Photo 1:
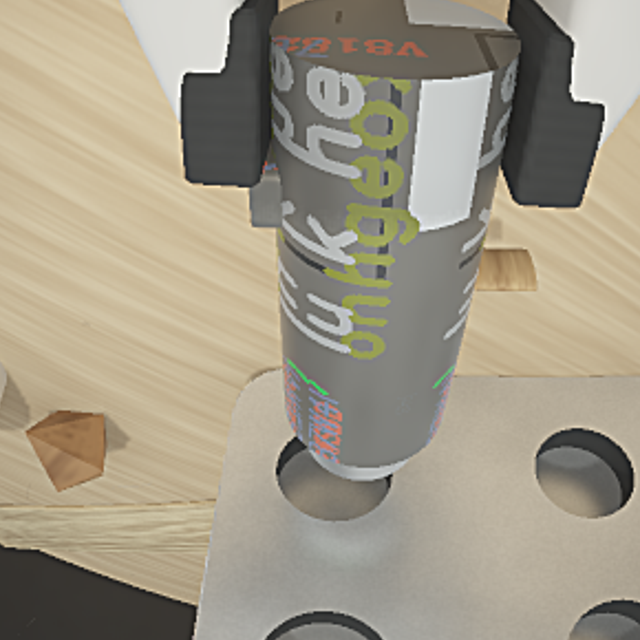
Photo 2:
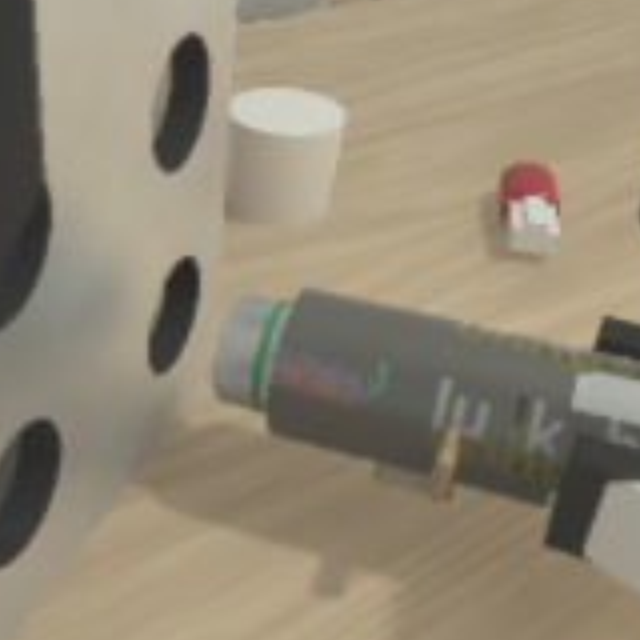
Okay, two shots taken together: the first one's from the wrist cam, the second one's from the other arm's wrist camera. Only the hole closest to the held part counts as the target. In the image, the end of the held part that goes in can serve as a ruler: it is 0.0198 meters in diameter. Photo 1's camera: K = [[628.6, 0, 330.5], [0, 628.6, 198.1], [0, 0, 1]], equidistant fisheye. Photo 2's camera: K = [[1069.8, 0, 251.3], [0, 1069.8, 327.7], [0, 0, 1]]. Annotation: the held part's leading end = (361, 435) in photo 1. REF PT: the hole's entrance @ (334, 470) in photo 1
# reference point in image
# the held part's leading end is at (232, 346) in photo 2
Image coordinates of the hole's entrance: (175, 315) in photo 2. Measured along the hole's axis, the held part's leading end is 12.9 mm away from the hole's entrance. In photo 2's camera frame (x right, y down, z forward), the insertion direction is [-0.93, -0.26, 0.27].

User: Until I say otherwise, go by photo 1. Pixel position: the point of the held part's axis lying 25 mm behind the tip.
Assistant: (370, 344)

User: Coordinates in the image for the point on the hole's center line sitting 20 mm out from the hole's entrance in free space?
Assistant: (340, 411)

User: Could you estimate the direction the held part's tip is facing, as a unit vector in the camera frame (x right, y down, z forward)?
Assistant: [-0.02, 0.81, 0.58]

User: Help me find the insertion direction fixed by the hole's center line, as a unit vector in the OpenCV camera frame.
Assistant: [-0.05, 0.83, 0.56]

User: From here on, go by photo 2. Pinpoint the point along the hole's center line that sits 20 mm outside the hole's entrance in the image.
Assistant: (278, 345)

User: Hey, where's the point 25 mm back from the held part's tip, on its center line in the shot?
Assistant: (370, 380)

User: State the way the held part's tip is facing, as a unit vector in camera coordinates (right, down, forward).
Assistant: [-0.94, -0.23, 0.26]

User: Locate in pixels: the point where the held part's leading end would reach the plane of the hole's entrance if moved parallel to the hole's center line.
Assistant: (165, 327)

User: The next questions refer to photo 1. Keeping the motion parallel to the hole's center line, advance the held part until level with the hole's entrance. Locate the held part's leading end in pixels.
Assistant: (355, 471)

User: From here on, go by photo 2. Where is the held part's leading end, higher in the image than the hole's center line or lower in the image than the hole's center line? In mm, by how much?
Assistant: 2 mm lower

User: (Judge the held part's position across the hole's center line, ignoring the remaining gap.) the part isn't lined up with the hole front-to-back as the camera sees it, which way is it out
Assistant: forward, toward the camera

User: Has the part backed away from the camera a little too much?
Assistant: No

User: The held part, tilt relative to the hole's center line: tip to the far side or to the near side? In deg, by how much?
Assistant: 0.7° to the near side

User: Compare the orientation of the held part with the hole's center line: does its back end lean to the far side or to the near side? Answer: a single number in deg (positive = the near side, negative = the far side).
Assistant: -0.7

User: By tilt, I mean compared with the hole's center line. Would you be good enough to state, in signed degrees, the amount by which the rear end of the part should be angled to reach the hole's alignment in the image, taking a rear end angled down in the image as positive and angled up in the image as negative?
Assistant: +2.1°

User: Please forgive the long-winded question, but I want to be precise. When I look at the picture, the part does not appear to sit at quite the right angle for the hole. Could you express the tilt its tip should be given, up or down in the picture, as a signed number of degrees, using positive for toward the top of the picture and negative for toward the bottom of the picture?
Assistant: +2.1°
